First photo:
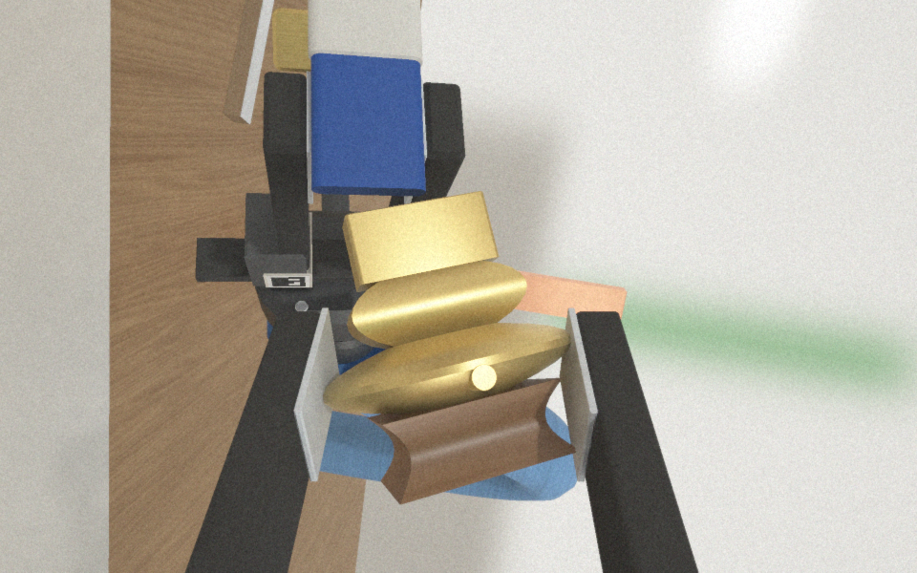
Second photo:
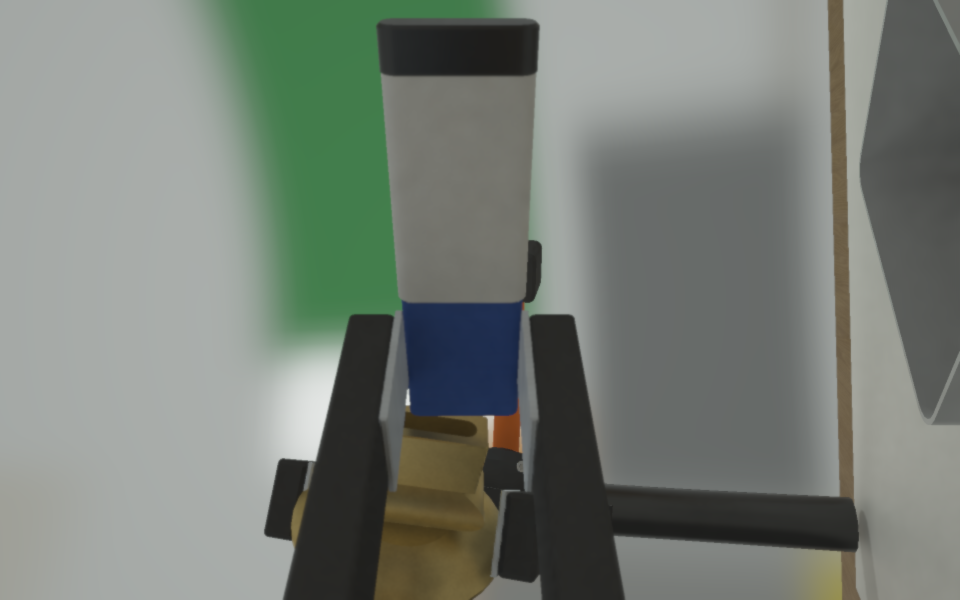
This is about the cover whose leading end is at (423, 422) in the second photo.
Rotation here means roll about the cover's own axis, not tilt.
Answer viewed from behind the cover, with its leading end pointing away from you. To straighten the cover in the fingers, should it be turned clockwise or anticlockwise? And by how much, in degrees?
Anticlockwise, 14°
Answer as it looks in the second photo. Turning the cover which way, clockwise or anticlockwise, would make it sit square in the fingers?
Clockwise
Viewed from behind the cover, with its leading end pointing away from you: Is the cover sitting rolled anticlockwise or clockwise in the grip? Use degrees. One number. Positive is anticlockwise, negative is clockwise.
-14
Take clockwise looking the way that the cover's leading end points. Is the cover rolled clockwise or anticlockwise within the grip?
Clockwise
